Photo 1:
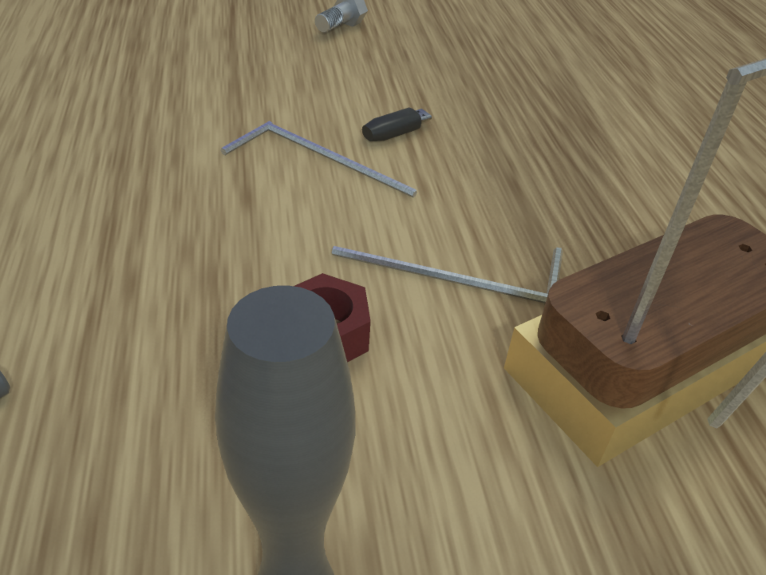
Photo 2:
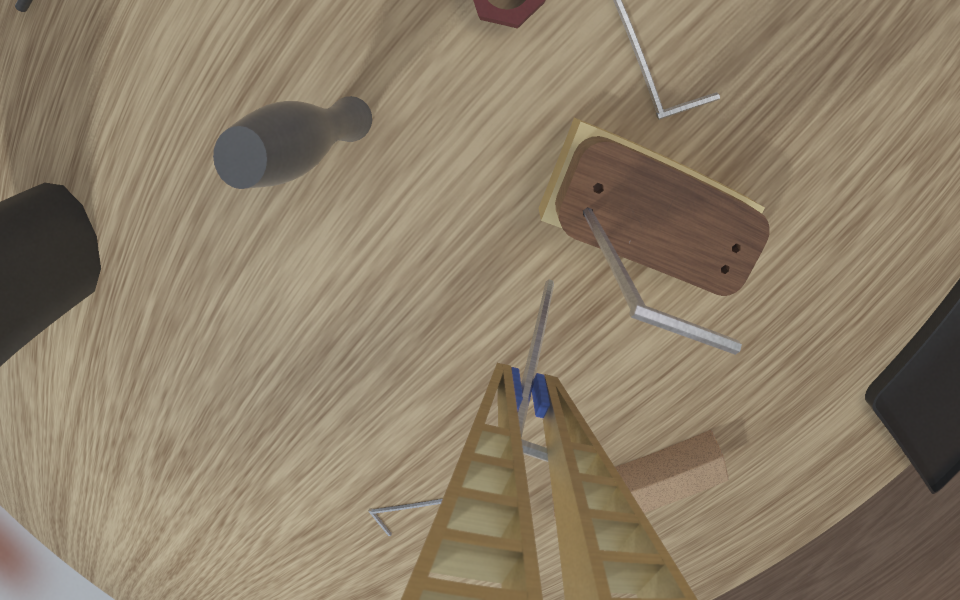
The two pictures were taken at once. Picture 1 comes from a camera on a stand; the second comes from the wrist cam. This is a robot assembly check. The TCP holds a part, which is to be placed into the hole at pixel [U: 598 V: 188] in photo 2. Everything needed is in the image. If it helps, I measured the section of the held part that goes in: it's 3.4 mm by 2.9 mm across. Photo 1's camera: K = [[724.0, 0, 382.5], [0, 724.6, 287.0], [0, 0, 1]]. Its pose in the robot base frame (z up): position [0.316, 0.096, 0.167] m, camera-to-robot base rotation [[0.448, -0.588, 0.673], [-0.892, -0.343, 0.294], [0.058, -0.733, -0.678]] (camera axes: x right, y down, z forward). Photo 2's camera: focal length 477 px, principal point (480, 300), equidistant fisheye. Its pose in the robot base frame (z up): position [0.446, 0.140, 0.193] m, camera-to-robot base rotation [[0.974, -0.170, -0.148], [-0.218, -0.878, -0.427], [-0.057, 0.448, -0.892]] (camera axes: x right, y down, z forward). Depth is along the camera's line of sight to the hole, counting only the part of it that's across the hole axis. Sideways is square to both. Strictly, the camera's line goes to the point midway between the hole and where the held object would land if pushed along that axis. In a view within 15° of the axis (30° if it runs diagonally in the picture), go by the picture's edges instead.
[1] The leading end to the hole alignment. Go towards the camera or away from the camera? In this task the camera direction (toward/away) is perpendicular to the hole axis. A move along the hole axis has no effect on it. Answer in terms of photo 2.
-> Towards
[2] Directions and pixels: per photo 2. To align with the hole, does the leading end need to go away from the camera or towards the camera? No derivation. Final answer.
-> Towards
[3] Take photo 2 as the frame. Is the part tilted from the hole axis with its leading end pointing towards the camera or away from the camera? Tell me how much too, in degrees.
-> 1.1 degrees towards
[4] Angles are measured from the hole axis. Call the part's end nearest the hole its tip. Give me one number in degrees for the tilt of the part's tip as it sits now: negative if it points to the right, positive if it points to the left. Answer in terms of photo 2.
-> -11.4°
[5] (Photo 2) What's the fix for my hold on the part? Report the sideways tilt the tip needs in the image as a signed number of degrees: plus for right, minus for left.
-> -11.4°
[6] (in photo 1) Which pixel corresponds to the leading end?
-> (714, 422)
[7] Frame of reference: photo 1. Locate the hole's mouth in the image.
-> (602, 315)
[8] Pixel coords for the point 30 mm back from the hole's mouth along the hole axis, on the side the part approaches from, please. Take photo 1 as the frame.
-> (636, 227)
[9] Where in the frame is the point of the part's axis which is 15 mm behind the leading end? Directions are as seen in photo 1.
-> (741, 392)
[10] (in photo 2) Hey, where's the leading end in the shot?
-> (549, 282)
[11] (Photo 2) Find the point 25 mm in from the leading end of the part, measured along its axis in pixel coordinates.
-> (541, 320)
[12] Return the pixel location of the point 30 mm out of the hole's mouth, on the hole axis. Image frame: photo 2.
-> (616, 212)
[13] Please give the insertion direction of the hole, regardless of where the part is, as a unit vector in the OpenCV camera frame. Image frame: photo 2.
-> [0.06, -0.45, 0.89]
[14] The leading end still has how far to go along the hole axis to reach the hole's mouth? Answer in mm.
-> 0 mm
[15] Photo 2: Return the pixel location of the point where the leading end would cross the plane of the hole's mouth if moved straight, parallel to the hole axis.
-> (549, 282)
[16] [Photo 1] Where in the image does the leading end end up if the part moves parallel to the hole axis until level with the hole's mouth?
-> (713, 423)
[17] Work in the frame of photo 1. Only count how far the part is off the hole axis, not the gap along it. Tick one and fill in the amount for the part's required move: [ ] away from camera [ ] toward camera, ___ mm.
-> Away from camera, 19 mm
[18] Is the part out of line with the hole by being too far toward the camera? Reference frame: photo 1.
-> Yes
